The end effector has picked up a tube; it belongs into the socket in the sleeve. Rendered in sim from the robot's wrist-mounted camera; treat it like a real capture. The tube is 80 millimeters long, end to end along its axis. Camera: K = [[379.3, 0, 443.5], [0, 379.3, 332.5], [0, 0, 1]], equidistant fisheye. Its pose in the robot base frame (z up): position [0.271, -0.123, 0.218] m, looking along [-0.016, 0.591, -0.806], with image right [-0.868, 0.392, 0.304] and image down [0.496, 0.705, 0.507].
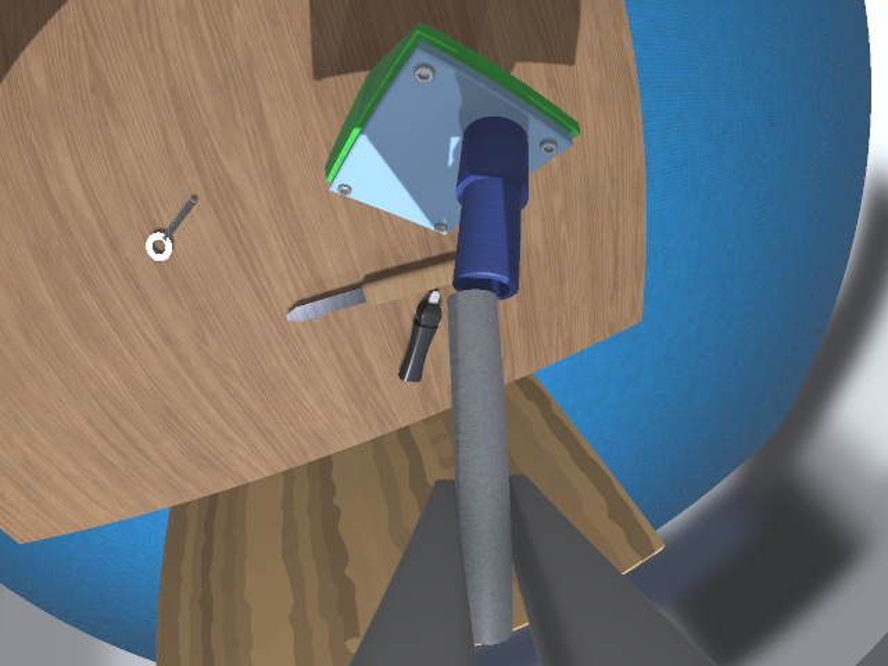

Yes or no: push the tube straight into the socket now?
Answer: No. Tilt the tube's tail end 8.9° to the left, pivoting on its leading end. Move the tube 3 mm to the right and 1 mm away from the viewer. Then slide it straight in.

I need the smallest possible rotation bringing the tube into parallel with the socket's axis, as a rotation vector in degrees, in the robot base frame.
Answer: [2, 6, -6]

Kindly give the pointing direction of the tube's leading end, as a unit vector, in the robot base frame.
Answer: [-0.45, -0.53, -0.72]

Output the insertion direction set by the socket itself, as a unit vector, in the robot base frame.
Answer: [-0.58, -0.46, -0.68]

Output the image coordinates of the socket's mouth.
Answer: (485, 288)

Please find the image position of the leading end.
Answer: (471, 298)

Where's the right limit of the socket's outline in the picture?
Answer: (510, 291)

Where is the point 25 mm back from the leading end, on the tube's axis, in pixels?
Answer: (478, 405)

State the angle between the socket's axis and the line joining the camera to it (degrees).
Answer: 66.1

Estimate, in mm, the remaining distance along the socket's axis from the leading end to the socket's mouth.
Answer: 4 mm

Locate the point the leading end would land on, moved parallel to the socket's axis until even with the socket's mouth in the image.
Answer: (473, 285)
